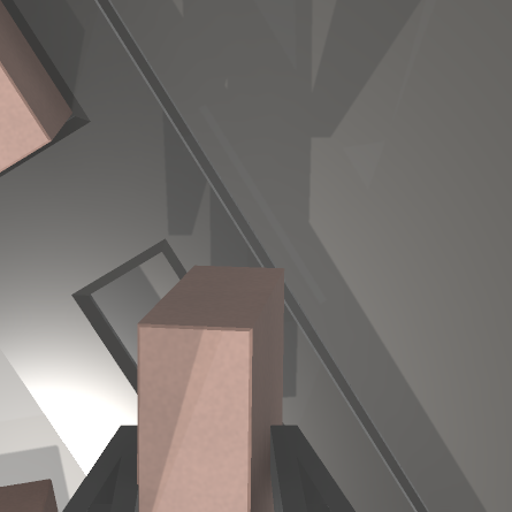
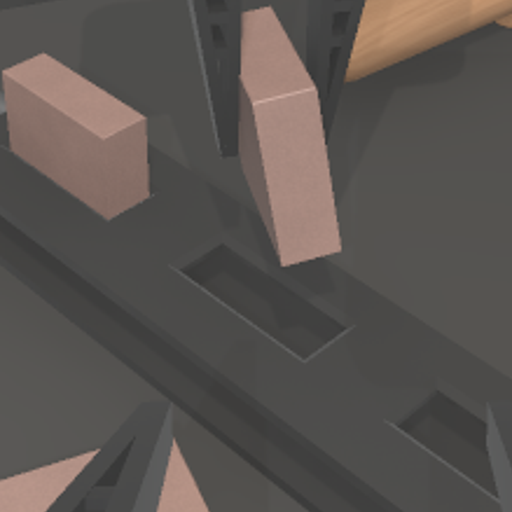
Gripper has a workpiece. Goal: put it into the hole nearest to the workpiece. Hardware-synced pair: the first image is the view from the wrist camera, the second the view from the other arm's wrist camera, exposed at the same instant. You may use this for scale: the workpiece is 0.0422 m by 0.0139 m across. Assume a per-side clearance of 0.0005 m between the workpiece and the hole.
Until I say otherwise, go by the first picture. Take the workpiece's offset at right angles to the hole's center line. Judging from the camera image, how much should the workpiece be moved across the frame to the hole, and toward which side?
7.6 mm toward the left

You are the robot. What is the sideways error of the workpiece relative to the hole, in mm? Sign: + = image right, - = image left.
+7.6 mm

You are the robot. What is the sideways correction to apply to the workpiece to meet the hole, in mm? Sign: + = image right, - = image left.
-7.6 mm

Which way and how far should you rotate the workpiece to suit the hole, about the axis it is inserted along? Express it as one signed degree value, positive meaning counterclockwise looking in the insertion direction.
+32°

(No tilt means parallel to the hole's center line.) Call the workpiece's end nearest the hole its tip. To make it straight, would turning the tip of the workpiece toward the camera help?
Yes

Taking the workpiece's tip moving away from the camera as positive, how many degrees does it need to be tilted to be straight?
-6°

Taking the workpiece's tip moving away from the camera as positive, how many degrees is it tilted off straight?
6°

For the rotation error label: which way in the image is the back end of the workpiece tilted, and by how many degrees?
Left, 9°

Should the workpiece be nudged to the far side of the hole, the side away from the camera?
Yes
